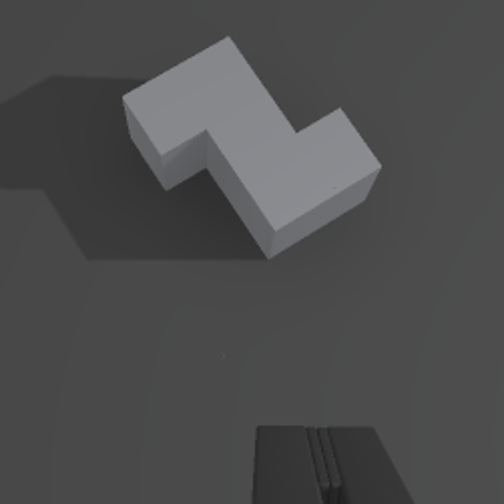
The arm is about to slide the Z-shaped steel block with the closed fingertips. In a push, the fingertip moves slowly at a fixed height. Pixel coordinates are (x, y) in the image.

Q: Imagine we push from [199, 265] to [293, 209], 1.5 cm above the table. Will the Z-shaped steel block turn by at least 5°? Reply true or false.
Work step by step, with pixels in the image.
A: In the image, it goes mostly right.
The center of mass is at [249, 151].
The push's line passes below the center of mass.
Pushing right, below the center of mass, turns it counterclockwise.
Answer: true
